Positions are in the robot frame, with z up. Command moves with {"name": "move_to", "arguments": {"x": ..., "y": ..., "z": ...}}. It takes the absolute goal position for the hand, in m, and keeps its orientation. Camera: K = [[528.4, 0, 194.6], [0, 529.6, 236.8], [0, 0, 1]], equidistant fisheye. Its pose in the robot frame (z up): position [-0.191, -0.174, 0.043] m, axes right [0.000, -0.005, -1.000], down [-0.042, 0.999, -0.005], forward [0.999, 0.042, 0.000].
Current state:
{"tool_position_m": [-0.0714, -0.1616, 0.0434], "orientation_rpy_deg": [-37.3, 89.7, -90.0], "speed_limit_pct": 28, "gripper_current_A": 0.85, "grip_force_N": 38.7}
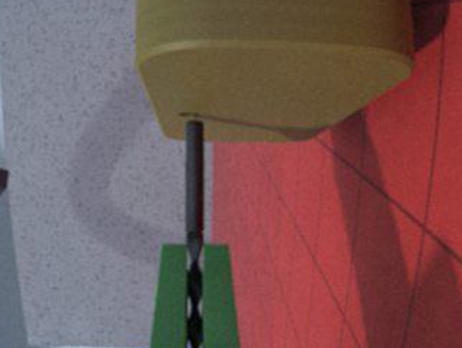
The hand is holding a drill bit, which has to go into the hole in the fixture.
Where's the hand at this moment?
[-0.0714, -0.1616, 0.0434]
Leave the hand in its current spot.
{"name": "move_to", "arguments": {"x": -0.0714, "y": -0.1616, "z": 0.0434}}
